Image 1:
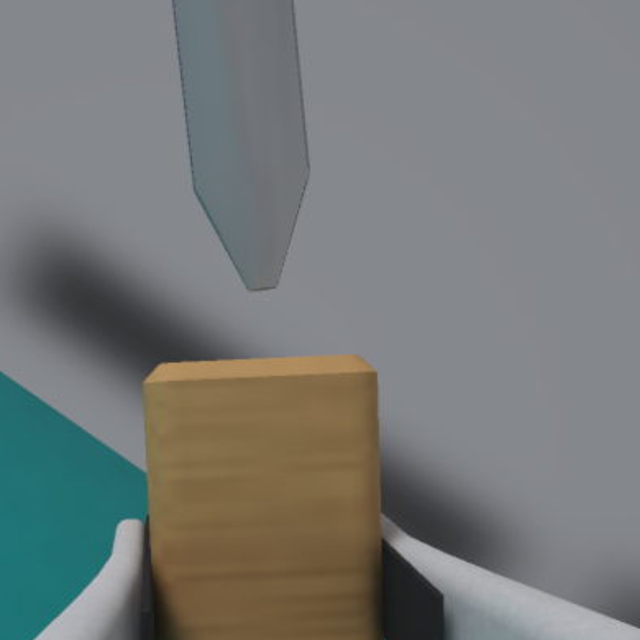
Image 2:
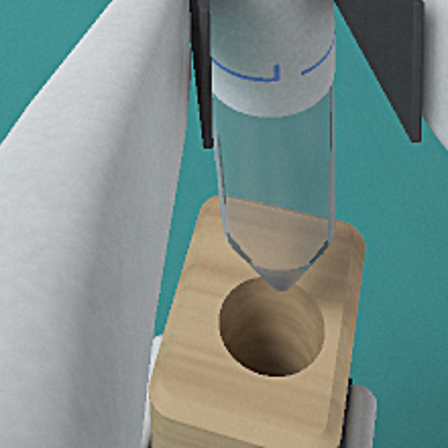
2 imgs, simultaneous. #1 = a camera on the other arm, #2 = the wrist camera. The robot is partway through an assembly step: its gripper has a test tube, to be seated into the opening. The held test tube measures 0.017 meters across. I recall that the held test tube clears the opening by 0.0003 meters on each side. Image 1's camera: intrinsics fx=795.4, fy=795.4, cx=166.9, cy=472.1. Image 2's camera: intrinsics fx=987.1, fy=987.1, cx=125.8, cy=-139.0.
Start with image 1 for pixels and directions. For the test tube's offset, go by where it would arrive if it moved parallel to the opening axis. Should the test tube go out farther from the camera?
No
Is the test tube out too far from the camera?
Yes
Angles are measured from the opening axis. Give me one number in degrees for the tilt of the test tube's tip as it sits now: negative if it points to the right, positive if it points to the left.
-4°
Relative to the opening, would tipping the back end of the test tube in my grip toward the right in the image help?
Yes
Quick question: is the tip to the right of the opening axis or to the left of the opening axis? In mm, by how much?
Right, 1 mm
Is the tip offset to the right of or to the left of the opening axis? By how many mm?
Right, 1 mm
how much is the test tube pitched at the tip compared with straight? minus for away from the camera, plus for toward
-2°
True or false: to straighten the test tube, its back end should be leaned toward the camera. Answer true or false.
false
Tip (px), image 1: [262, 289]
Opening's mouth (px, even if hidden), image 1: [260, 363]
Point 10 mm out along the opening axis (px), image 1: [258, 294]
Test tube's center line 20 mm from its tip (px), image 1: [247, 149]
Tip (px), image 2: [281, 279]
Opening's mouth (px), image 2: [271, 324]
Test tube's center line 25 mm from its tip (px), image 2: [275, 178]
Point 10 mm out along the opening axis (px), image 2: [273, 289]
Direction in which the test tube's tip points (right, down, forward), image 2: [0.12, 0.82, 0.55]
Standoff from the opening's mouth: 11 mm
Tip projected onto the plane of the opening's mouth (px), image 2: [278, 317]
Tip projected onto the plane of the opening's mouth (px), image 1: [265, 363]
